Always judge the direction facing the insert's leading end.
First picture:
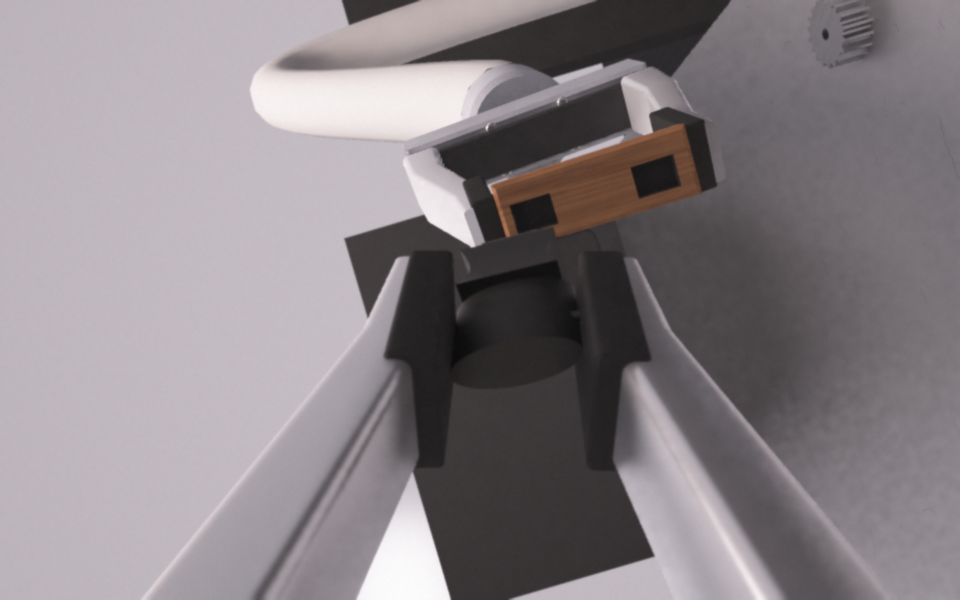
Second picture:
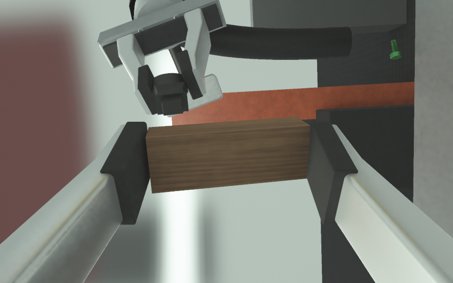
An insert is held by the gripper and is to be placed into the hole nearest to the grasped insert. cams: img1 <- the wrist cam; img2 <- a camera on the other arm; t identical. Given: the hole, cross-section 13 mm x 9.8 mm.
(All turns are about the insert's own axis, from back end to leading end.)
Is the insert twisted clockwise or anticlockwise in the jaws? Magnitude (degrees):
15.7 degrees clockwise
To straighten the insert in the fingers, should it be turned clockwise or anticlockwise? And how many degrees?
15.7 degrees anticlockwise
